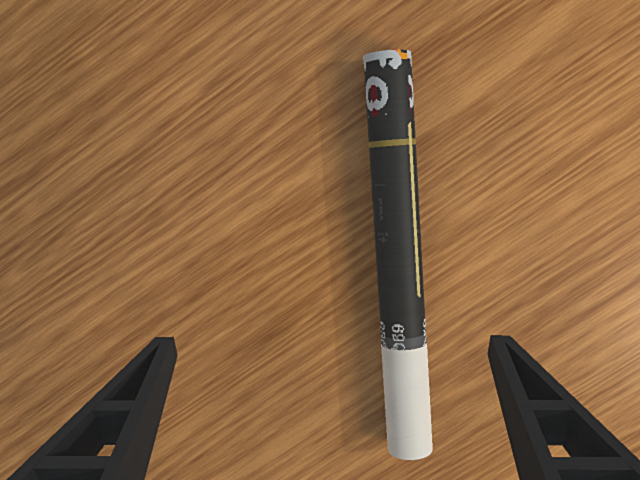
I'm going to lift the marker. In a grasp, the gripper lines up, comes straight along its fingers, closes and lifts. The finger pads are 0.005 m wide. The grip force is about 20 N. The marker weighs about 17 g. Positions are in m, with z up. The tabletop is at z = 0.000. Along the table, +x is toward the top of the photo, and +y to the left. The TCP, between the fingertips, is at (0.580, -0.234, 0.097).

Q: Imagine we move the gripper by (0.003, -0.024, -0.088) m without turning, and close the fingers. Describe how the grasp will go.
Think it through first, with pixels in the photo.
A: Open fingertips: (310, 261) and (495, 259)
Their height above the table: 0.009 m
Way in: clear.
The fingers overlap it by 0.009 m from their tips.
Width at the pads: 0.015 m
Once gripped, the pads press on it about 5° from head-on.
Weight: about 17 g
Center of mass: (399, 261)
The pads can hold that.
Answer: It's held firmly, and lifts cleanly.

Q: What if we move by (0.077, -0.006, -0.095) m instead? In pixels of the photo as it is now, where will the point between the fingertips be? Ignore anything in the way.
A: (352, 44)

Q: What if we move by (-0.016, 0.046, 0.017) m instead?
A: (74, 455)

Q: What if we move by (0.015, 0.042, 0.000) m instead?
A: (123, 273)

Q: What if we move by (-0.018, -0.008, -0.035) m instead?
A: (363, 371)

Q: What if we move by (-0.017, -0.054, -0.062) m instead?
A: (510, 339)

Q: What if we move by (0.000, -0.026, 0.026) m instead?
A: (491, 397)

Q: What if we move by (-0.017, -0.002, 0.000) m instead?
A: (339, 426)

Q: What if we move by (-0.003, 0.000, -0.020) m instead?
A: (332, 333)
